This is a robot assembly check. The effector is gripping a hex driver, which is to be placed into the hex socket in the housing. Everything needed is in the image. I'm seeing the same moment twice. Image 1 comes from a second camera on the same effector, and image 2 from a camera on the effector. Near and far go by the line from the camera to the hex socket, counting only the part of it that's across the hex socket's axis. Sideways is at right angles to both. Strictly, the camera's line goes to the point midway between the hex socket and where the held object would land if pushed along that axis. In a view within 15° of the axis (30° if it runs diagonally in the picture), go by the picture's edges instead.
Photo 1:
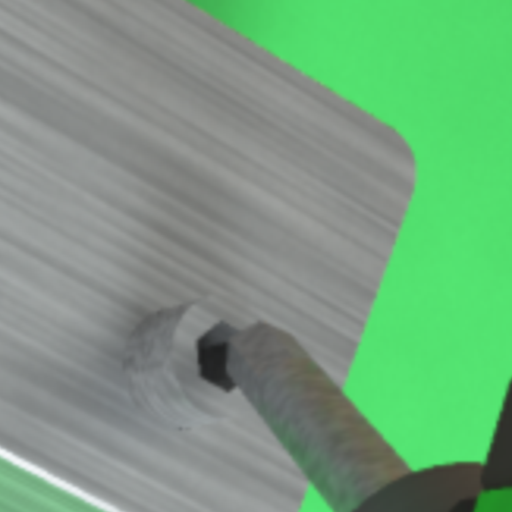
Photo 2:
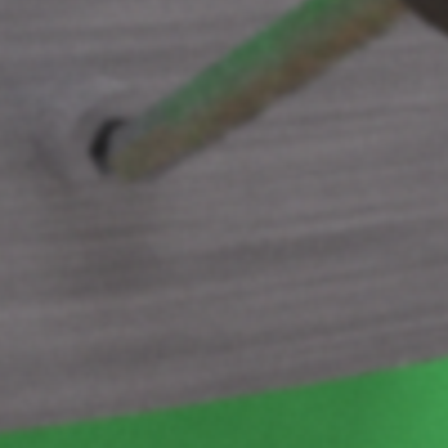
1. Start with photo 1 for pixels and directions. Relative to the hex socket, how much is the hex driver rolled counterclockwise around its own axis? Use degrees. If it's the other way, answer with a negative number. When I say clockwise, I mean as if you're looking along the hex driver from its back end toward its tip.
3
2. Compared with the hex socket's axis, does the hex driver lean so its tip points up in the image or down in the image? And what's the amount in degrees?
Up, 22°
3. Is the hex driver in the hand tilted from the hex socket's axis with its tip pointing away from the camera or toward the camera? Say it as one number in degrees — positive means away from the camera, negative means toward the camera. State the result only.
28
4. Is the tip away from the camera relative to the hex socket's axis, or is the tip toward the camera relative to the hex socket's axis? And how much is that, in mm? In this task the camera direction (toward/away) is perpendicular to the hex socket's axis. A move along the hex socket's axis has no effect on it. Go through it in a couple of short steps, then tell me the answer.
Photo 1: tip at (257, 351), hex socket at (224, 356)
Photo 2: tip at (130, 158), hex socket at (117, 146)
Let g be the gap along the axis, d the offset away from photo 1's camera, and s the offset downward in photo 1
s ≈ 0.3 mm
In photo 1 it looks 2.6 mm out along the axis: 0.61 g + 0.79 d = 2.6
In photo 2 it looks 1.5 mm out along the axis: 0.54 g - 0.33 d - 0.77 s = 1.5
Solving: g = 3.5 mm, d = 0.6 mm
Answer: Away, 0.6 mm
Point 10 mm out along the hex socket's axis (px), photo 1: (303, 336)
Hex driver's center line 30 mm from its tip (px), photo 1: (370, 489)
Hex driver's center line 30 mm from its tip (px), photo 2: (332, 25)
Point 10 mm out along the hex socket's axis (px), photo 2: (172, 175)
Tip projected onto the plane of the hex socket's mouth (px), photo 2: (112, 148)
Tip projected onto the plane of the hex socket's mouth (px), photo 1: (230, 358)
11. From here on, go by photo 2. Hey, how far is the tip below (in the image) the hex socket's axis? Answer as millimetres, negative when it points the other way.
0.4
